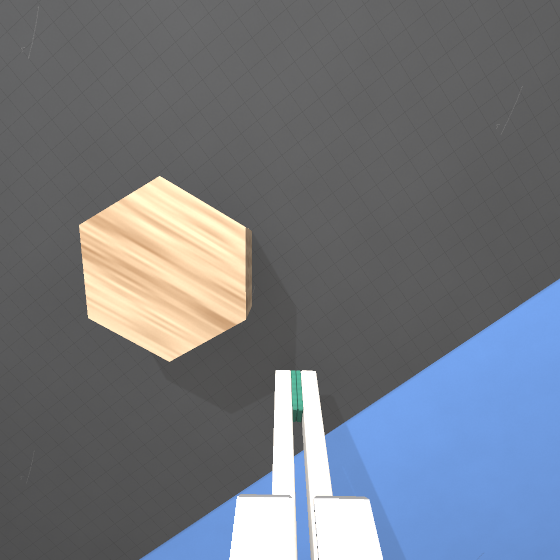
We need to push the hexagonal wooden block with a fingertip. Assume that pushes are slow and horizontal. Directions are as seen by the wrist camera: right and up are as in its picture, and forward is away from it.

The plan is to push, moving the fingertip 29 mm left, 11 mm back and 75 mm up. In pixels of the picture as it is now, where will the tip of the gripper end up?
[232, 220]

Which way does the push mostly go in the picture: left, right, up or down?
up

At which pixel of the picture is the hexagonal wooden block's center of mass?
[176, 270]

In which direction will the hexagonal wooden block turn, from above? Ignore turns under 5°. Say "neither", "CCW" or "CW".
CCW
